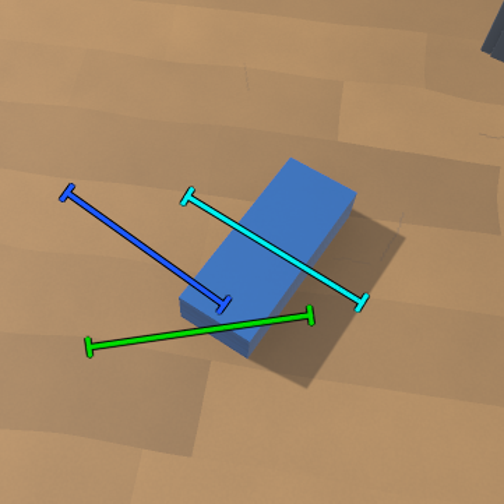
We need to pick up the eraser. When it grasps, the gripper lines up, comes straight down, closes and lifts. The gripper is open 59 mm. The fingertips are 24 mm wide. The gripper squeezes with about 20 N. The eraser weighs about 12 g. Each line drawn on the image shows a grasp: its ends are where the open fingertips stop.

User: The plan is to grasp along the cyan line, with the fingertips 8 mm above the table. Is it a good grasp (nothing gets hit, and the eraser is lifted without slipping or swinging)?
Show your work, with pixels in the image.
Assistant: Open fingertips: (187, 196) and (361, 302)
Way in: clear.
The fingers overlap it by 4 mm from their tips.
Width at the pads: 22 mm
Once gripped, the pads press on it head-on.
Weight: about 12 g
Center of mass: (269, 254), 1 mm horizontally from the middle of where it's gripped
The pads can hold that.
Answer: Yes.
